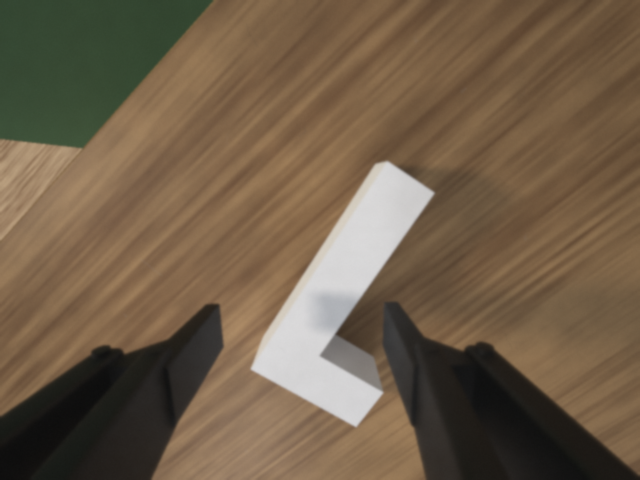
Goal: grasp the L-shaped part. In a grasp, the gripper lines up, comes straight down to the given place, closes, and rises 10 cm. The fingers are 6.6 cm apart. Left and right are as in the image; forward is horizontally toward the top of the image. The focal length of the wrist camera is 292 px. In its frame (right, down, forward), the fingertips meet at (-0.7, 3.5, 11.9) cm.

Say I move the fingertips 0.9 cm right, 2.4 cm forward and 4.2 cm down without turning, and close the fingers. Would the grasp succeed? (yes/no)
no
